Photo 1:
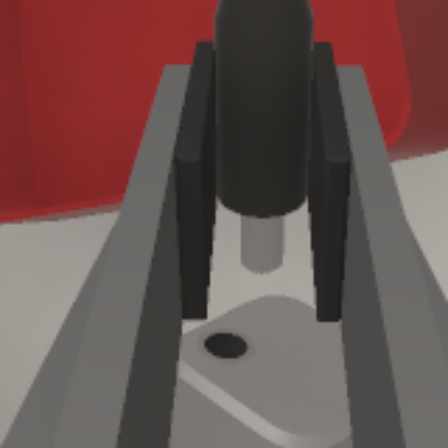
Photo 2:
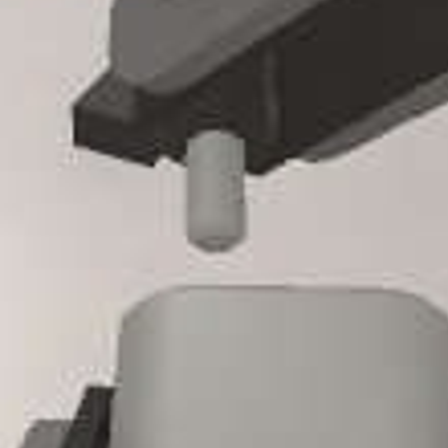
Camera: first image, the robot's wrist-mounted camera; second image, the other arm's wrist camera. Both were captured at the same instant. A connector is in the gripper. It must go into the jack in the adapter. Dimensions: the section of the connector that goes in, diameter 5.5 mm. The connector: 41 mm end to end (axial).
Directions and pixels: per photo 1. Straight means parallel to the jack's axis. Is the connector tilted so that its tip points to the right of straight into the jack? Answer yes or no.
yes
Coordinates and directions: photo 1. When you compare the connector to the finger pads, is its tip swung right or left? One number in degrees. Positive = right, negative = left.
0.0
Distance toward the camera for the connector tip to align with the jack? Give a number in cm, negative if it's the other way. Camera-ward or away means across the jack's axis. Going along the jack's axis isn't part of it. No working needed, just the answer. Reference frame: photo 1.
+0.29
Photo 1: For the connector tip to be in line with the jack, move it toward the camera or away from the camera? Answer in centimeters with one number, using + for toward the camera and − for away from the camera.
+0.29
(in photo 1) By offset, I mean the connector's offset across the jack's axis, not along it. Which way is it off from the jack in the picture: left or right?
Right
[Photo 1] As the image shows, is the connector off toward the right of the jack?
Yes
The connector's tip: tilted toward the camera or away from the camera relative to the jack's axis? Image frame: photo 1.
away
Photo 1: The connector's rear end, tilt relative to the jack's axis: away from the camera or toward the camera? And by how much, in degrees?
toward, 4.4 degrees
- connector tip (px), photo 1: [261, 264]
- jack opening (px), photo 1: [226, 345]
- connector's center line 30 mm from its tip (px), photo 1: [263, 50]
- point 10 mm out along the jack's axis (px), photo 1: [234, 284]
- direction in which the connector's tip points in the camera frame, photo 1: [-0.02, 0.92, 0.39]
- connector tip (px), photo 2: [215, 243]
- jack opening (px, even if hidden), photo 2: [198, 330]
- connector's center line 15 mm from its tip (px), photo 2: [215, 105]
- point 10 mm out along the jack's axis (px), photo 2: [204, 232]
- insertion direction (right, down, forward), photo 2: [-0.02, 0.90, -0.44]
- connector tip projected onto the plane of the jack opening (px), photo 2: [209, 356]
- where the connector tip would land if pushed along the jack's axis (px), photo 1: [251, 336]
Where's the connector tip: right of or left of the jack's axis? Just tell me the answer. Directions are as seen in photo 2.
right
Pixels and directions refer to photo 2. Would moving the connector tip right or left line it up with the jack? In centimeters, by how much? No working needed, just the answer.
left, 0.10 cm
